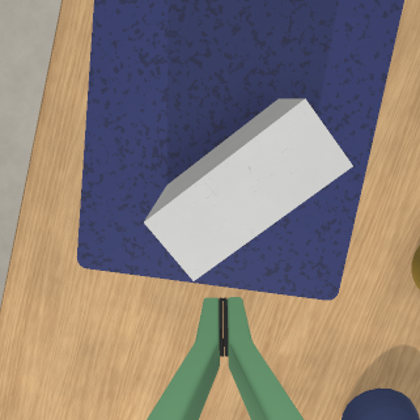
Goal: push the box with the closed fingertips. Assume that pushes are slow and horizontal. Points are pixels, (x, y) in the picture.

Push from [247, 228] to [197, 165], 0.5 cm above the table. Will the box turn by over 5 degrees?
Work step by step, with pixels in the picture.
In the picture, it goes mostly up.
The center of mass is at [241, 177]. Projected to the push's height, it's at [238, 166].
The push's line passes left of the center of mass.
Pushing up, left of the center of mass, turns it clockwise.
Answer: Yes.
